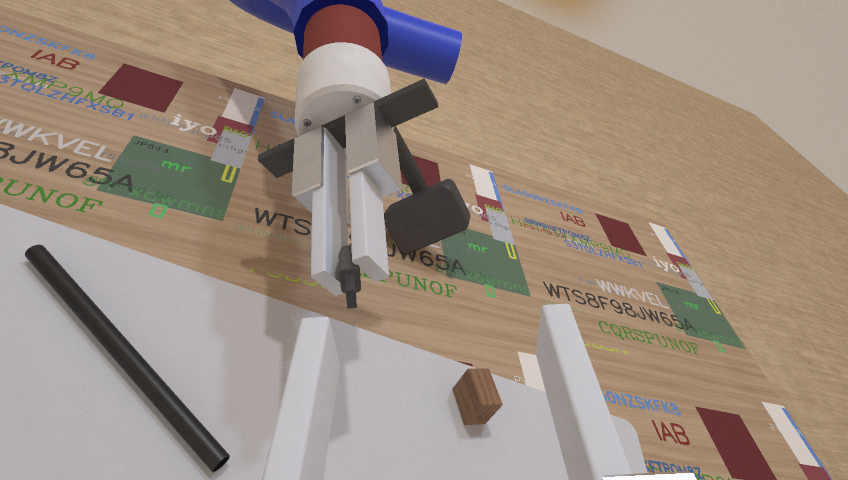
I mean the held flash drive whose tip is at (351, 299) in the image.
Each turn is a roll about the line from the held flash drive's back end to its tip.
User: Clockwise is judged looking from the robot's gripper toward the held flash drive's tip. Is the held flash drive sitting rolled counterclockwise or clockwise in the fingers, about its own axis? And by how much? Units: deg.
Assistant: Counterclockwise, 27 degrees
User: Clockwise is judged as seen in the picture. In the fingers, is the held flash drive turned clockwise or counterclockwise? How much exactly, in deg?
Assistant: Clockwise, 27 degrees
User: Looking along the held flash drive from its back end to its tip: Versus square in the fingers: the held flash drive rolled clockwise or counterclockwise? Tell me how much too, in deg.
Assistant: Counterclockwise, 27 degrees
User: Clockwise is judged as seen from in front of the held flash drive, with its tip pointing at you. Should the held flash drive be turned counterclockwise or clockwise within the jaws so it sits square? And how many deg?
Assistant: Counterclockwise, 27 degrees
